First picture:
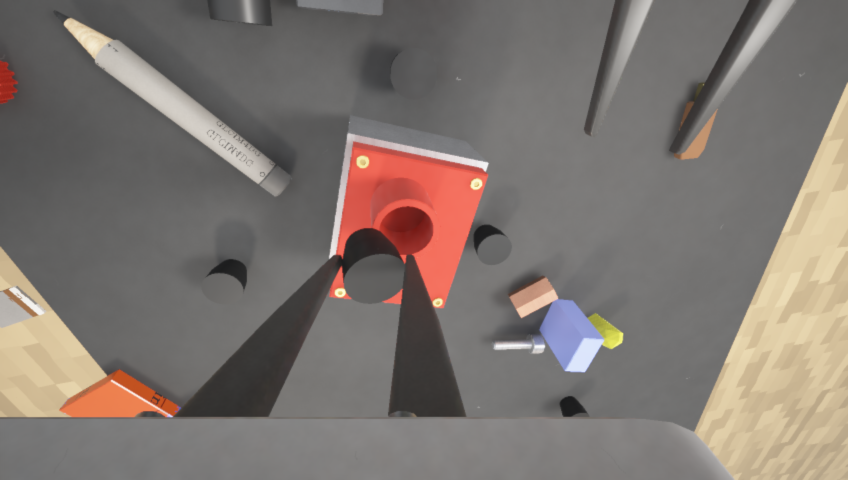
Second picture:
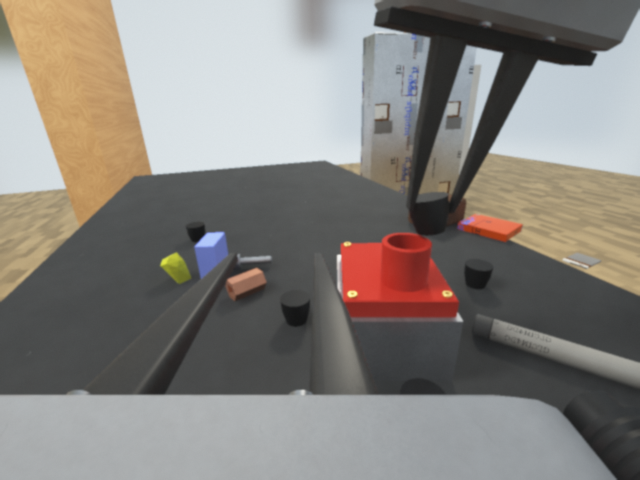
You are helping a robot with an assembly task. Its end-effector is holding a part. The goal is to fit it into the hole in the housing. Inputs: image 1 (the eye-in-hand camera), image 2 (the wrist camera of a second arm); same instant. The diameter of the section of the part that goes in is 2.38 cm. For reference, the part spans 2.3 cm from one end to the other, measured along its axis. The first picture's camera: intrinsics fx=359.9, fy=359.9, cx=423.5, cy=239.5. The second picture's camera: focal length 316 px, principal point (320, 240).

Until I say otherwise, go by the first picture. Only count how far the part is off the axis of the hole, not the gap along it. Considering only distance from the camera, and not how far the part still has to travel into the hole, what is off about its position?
It is too far from the camera
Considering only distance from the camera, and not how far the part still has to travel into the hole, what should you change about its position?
Move it closer to the camera
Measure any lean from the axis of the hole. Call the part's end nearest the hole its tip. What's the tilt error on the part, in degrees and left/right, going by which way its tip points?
8° left
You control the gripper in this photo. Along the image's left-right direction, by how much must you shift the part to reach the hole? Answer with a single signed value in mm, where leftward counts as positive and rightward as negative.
-18.4 mm
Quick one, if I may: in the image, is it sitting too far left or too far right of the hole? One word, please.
left
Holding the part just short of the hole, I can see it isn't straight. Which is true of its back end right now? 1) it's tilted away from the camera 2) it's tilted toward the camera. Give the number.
1
